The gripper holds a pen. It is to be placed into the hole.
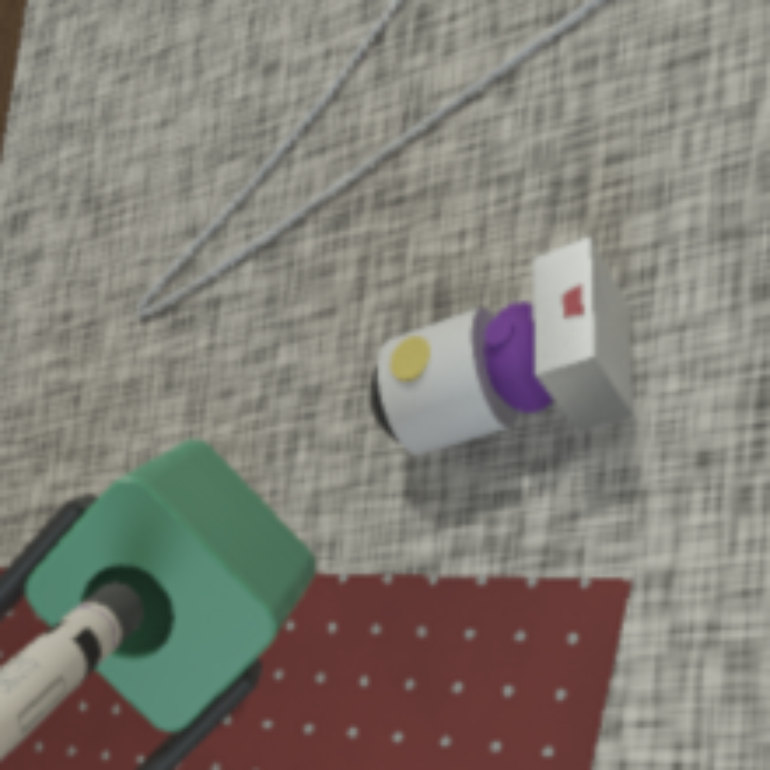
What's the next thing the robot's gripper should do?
It's lined up and straight, so push it straight in.
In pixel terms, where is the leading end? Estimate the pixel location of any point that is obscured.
[119, 607]
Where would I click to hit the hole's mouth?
[127, 612]
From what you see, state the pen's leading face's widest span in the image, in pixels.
41
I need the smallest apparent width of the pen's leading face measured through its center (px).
36
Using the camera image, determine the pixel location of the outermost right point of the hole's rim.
[174, 614]
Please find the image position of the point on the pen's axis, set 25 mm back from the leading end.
[72, 649]
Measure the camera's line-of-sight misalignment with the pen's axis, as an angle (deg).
22.3
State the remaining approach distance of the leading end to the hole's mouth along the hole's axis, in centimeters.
0.37 cm
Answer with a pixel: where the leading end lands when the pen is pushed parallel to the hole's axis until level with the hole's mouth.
[126, 601]
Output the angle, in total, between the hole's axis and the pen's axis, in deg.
0.0
